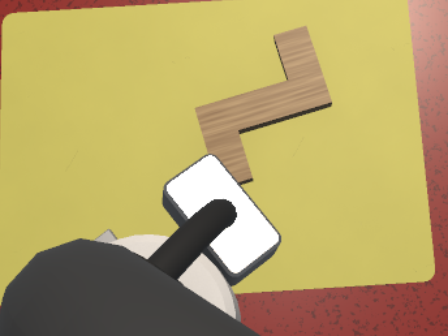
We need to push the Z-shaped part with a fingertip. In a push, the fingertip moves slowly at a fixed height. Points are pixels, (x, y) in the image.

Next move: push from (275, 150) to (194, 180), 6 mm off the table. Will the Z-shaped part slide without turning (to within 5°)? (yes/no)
no
